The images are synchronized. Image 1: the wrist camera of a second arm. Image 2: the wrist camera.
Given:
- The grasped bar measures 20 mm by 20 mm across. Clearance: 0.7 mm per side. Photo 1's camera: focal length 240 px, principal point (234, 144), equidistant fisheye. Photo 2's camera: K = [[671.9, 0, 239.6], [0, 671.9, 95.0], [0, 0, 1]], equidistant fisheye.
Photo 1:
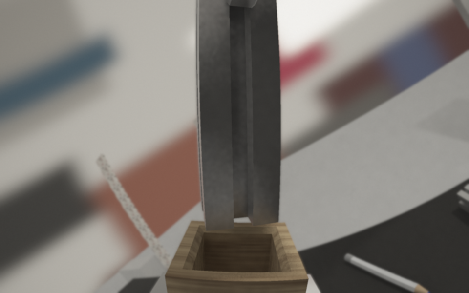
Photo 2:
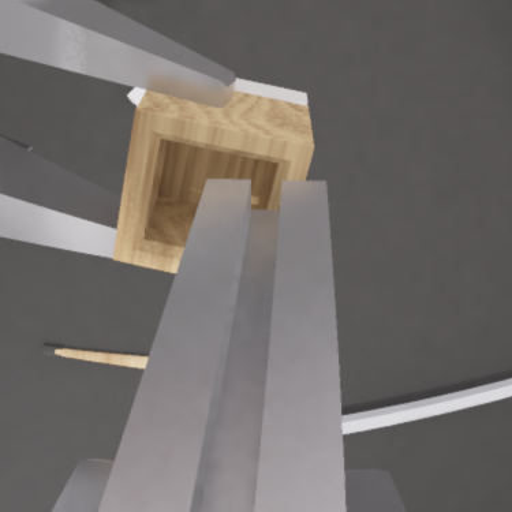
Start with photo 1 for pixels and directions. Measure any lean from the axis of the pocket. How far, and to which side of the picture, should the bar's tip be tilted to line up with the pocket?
2.0° to the left
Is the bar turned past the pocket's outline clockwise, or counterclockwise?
counterclockwise
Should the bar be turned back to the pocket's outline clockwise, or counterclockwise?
clockwise
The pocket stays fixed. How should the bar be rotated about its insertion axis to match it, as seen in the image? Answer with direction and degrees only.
clockwise 12.8 degrees
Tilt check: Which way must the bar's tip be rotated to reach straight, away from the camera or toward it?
The tip must be rotated 2.9° toward the camera.
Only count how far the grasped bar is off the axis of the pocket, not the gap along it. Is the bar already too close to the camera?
No
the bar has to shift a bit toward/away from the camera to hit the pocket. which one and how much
toward, 10.7 mm
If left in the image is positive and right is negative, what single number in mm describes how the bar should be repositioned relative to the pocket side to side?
-0.6 mm
